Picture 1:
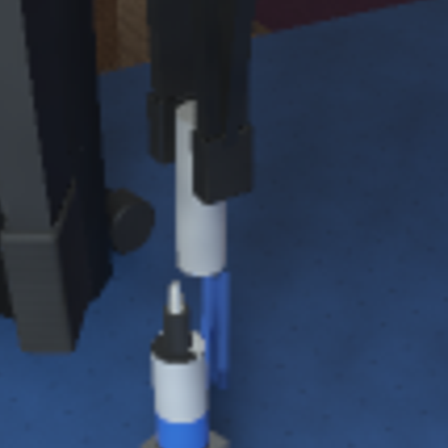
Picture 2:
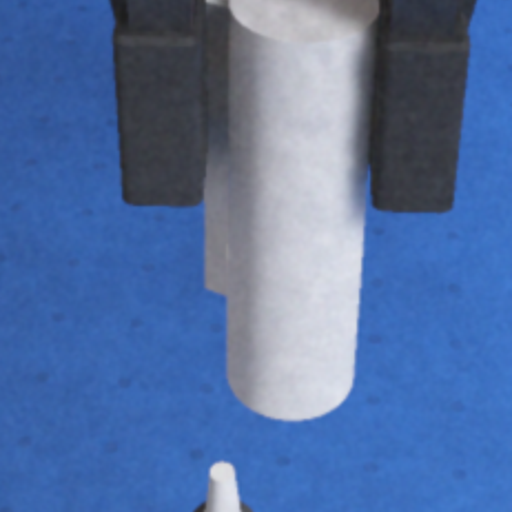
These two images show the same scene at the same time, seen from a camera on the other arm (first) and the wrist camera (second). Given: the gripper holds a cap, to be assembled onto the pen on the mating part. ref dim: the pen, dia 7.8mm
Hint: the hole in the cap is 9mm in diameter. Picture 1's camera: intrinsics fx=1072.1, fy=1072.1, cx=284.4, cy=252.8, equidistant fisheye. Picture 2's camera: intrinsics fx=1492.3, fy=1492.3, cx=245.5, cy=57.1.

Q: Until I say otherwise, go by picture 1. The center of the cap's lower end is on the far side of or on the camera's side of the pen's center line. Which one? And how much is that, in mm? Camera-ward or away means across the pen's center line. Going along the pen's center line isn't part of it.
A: 3.5 mm to the camera's side

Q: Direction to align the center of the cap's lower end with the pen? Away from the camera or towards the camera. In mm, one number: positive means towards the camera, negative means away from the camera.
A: -3.5

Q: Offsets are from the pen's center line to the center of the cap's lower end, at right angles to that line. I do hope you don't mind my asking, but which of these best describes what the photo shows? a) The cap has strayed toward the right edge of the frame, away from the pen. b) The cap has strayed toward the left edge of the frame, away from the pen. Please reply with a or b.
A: a

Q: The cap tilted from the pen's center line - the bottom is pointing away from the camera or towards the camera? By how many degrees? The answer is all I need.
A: 0°

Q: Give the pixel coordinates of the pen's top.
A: (175, 284)

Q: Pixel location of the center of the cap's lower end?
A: (201, 262)

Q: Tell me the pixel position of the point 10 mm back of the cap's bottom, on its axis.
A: (201, 229)

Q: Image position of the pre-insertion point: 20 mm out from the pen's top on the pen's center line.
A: (172, 220)

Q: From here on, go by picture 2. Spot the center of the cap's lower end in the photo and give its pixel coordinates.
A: (289, 374)

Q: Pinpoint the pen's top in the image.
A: (222, 472)

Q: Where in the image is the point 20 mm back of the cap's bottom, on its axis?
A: (296, 215)

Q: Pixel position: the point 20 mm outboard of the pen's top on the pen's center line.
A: (220, 327)

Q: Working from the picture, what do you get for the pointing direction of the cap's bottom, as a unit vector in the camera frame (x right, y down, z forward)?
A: [-0.01, 0.83, 0.56]

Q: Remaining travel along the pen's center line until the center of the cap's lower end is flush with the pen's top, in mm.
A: 9.4 mm

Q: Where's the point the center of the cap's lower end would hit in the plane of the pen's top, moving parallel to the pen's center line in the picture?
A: (288, 439)

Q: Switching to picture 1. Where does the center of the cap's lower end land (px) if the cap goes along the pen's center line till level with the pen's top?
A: (202, 291)
